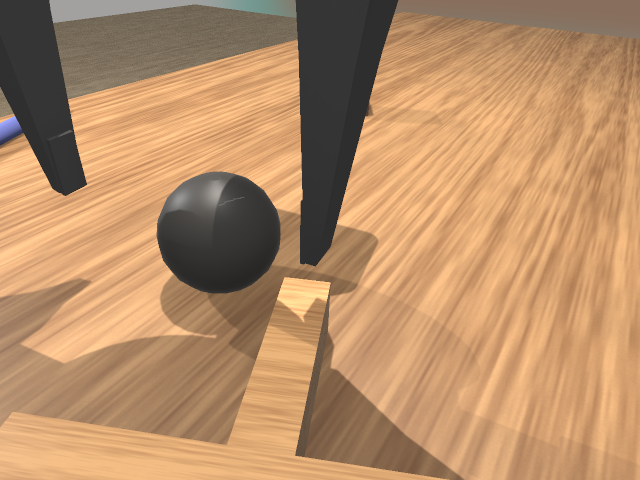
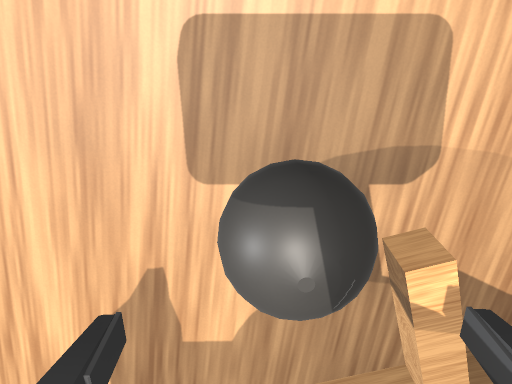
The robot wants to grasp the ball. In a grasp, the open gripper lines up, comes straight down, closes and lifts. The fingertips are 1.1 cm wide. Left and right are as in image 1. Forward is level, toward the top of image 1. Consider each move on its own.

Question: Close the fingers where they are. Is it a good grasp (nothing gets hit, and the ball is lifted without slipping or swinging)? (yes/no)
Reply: no

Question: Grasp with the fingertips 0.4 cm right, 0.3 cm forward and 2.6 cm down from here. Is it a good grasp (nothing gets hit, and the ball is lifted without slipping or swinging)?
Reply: No

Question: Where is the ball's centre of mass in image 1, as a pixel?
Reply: [220, 232]

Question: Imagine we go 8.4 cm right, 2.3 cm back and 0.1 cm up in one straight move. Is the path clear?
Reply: No
